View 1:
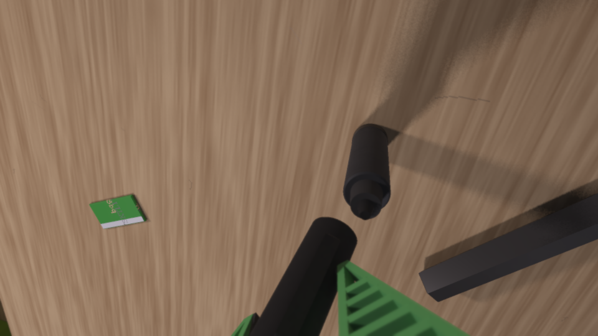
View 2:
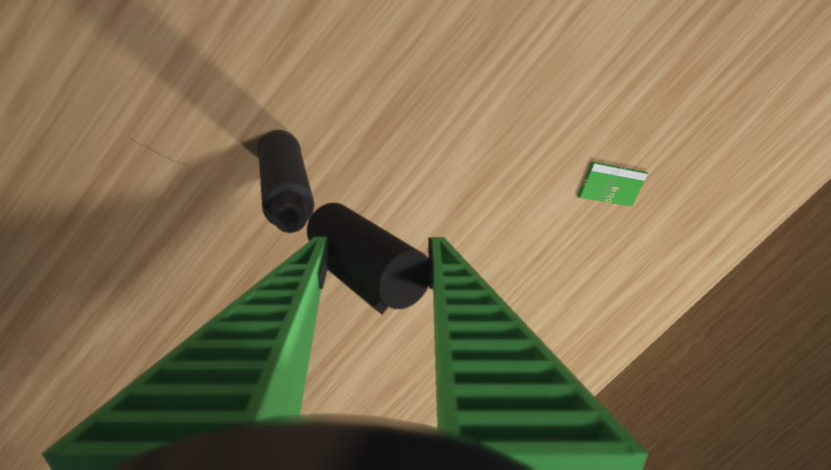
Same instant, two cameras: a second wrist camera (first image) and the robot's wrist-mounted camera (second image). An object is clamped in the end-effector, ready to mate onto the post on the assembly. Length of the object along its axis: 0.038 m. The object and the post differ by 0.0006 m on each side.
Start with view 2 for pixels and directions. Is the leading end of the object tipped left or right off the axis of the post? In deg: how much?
19.9° left

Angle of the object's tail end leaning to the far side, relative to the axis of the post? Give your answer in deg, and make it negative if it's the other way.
-2.7

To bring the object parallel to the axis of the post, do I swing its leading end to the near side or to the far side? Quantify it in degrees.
2.7° to the near side

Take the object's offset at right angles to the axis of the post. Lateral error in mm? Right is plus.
10.0 mm
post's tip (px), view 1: (365, 215)
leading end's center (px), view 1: (334, 233)
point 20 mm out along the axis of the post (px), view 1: (362, 260)
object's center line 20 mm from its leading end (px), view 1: (306, 291)
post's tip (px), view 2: (292, 227)
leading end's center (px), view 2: (330, 226)
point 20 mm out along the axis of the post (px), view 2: (298, 264)
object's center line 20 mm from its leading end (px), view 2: (366, 252)
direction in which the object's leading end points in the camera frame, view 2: [-0.57, -0.33, 0.75]
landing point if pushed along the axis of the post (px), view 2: (328, 222)
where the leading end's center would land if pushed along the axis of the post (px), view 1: (335, 228)
